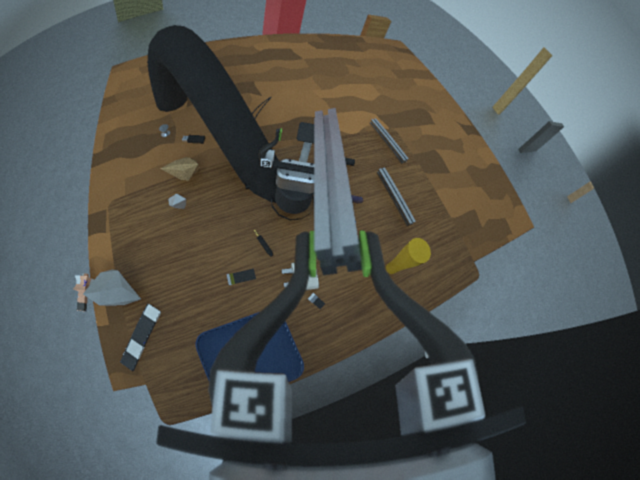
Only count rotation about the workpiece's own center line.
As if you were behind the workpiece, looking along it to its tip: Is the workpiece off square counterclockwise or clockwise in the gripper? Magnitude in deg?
12 degrees counterclockwise
